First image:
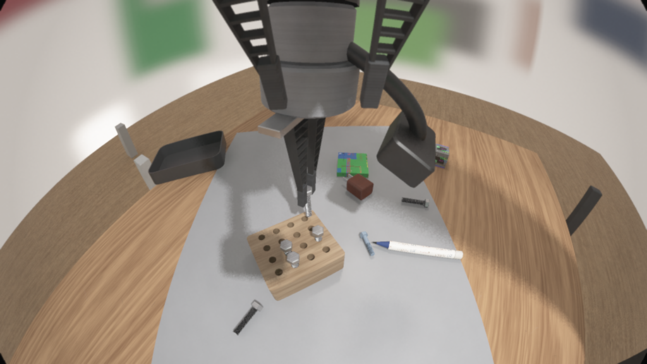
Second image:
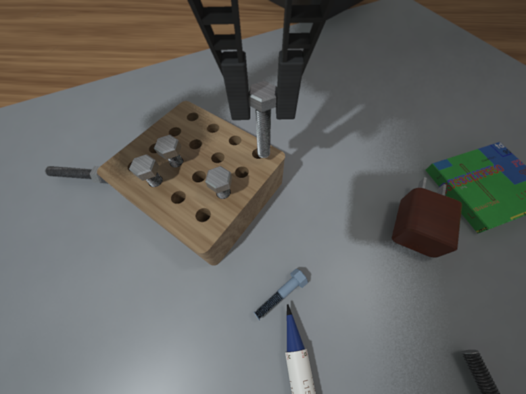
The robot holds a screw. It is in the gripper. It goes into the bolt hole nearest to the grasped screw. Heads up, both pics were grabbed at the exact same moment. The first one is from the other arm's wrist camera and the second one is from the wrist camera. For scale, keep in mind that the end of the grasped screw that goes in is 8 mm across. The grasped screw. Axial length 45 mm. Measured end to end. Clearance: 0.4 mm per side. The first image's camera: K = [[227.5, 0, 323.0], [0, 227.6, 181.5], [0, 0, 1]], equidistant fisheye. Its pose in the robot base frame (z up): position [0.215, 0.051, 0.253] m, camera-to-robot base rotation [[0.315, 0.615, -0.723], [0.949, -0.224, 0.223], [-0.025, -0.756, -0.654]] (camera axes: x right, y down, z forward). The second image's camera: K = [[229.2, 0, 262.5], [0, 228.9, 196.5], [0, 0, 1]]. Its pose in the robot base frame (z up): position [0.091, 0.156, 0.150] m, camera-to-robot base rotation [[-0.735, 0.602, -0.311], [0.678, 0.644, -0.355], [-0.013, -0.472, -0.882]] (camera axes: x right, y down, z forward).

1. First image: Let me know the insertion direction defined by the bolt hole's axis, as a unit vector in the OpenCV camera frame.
[0.02, 0.76, 0.65]
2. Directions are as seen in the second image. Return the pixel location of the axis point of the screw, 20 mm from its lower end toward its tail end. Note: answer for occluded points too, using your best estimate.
(263, 129)
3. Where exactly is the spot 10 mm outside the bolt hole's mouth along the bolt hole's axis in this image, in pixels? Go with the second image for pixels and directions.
(258, 143)
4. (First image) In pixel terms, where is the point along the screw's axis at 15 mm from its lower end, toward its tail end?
(308, 206)
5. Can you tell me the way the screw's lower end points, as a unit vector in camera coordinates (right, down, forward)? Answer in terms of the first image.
[0.02, 0.76, 0.65]
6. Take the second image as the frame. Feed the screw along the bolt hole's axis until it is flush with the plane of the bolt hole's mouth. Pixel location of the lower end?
(264, 159)
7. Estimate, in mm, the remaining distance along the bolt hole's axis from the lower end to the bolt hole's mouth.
6.1 mm
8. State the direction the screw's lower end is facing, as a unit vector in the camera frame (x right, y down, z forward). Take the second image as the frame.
[0.01, 0.47, 0.88]
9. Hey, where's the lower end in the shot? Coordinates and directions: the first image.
(308, 214)
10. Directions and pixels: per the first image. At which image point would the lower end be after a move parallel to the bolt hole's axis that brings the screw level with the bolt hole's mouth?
(309, 217)
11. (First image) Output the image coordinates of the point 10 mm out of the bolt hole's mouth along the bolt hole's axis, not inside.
(304, 213)
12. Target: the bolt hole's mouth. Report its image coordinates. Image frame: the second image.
(258, 153)
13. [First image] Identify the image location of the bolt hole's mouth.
(304, 218)
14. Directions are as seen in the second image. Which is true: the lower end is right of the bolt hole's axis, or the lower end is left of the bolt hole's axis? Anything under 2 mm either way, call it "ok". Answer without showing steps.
right
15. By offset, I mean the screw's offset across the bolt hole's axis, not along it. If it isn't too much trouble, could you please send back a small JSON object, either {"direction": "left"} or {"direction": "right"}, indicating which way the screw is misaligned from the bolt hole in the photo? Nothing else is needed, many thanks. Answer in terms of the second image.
{"direction": "right"}
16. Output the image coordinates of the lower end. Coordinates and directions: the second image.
(263, 153)
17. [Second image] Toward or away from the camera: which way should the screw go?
Away from the camera
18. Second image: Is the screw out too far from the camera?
No
